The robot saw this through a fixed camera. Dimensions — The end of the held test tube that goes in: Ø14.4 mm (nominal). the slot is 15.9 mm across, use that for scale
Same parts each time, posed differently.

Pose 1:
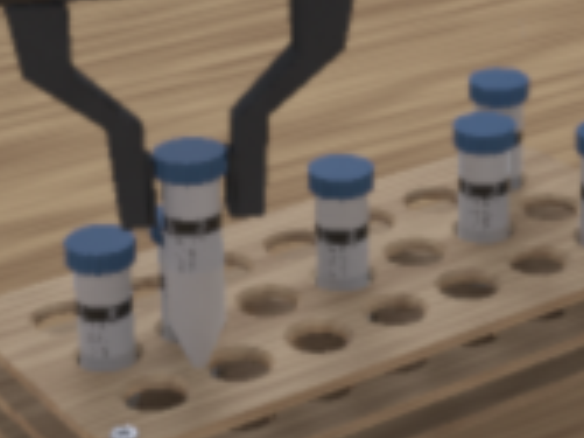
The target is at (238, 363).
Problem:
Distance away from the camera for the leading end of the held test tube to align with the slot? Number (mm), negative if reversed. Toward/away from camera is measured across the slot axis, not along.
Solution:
1.6
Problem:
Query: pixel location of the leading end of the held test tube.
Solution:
(199, 365)
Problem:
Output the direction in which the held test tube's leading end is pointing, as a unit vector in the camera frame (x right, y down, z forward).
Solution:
[0.02, 0.93, 0.36]
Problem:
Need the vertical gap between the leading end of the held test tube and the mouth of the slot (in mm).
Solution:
1.0

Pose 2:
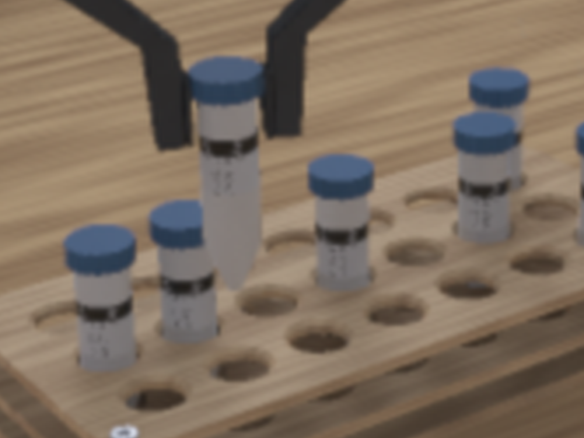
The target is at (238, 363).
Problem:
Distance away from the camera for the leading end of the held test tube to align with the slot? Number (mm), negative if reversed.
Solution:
0.0
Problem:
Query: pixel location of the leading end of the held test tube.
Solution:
(235, 287)
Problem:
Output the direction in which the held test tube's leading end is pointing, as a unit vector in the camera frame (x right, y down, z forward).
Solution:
[0.03, 0.92, 0.40]
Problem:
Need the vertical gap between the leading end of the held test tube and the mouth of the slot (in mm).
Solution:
21.4

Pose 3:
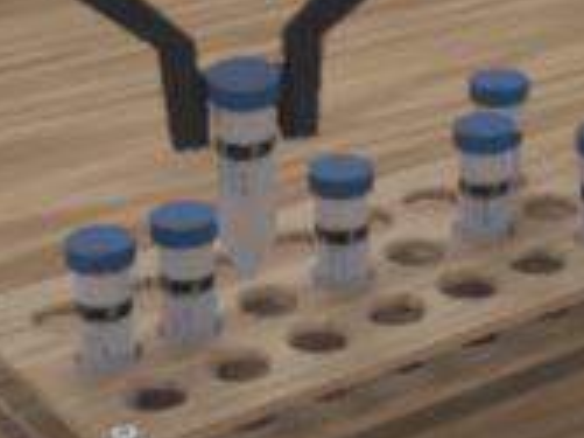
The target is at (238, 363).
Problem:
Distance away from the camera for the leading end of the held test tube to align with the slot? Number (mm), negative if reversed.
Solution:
-5.1
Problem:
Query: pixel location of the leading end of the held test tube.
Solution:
(248, 277)
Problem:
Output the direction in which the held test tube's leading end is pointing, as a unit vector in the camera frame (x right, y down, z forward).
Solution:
[0.00, 0.86, 0.50]
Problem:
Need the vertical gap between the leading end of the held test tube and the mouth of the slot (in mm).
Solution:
21.4

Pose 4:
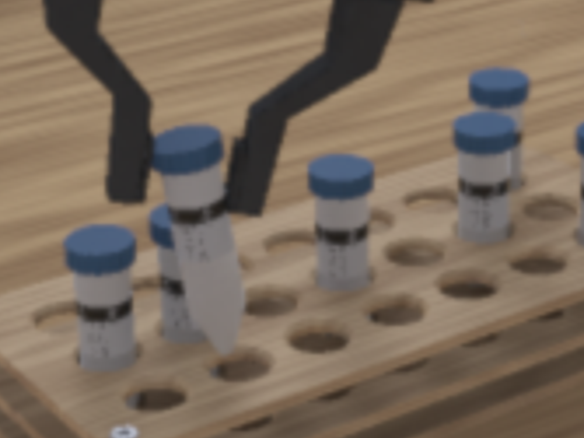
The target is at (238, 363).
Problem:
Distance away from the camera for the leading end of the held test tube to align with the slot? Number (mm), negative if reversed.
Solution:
2.8
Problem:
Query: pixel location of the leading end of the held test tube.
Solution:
(226, 351)
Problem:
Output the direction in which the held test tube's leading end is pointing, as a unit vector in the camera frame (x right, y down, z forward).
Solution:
[0.16, 0.92, 0.37]
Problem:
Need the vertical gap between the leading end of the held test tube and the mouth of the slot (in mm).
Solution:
5.1

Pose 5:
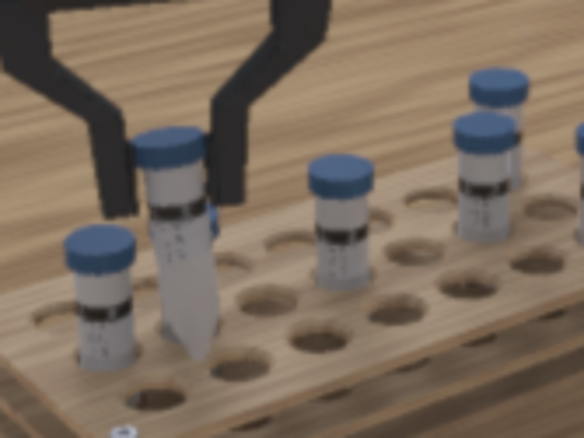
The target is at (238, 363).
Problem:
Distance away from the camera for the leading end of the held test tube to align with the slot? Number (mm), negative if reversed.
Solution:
2.1
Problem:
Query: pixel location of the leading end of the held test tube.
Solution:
(199, 357)
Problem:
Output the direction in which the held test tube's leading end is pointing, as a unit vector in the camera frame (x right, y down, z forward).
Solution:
[0.12, 0.95, 0.28]
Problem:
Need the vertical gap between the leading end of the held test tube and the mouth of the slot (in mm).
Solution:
3.5

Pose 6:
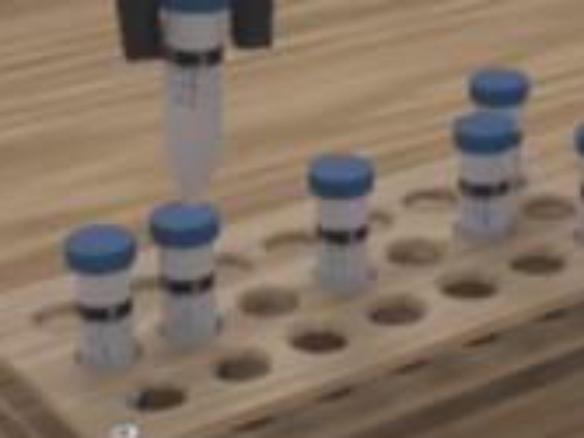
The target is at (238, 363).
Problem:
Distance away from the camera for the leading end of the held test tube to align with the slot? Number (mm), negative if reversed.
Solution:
-4.7
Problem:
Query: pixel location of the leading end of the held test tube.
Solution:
(191, 204)
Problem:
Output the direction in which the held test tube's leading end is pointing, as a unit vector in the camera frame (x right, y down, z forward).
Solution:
[-0.04, 0.92, 0.38]
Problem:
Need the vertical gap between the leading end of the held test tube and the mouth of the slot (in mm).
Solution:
42.6

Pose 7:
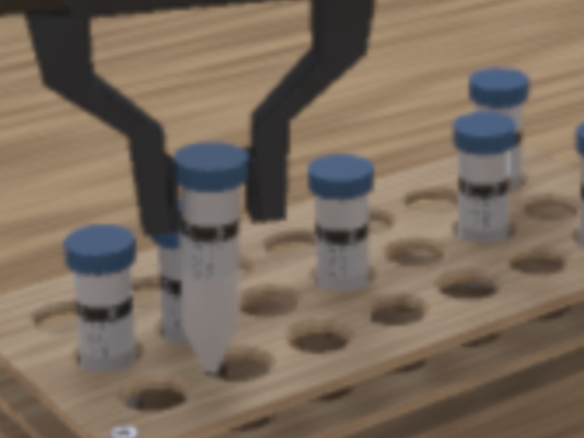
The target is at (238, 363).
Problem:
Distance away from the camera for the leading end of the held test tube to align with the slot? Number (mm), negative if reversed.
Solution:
2.3
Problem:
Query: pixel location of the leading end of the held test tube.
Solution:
(210, 368)
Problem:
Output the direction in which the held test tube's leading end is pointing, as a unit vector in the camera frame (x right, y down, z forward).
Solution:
[-0.02, 0.92, 0.39]
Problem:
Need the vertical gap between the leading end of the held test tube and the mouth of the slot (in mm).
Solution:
0.2

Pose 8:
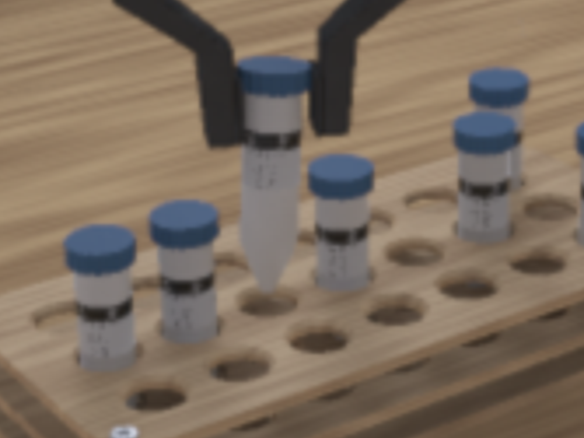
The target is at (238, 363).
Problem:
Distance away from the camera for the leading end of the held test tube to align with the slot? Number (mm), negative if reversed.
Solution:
-1.0
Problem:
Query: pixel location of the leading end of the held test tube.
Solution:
(267, 290)
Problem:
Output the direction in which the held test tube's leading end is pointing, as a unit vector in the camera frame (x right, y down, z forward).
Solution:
[-0.04, 0.96, 0.29]
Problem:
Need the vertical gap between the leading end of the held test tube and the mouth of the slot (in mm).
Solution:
19.7
